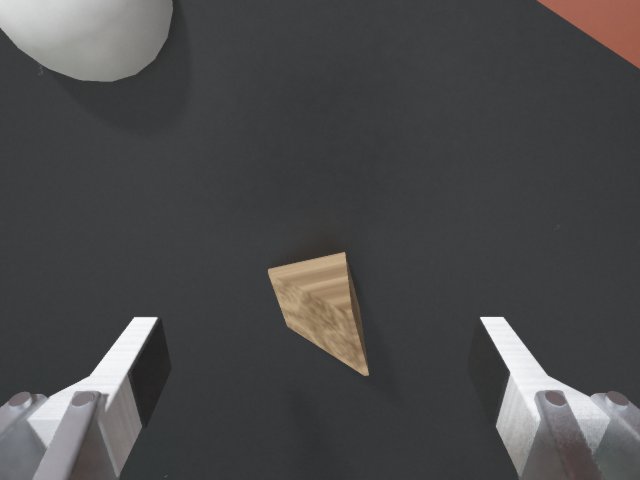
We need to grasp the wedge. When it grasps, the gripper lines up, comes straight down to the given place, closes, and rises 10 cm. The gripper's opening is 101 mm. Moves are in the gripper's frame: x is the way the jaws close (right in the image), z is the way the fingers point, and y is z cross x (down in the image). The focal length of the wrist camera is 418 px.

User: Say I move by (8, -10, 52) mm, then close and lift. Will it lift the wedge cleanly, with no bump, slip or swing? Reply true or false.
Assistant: false

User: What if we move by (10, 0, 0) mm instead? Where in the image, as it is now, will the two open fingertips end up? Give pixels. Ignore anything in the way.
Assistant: (197, 344) and (500, 344)

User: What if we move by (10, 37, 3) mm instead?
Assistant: (213, 415) and (480, 414)
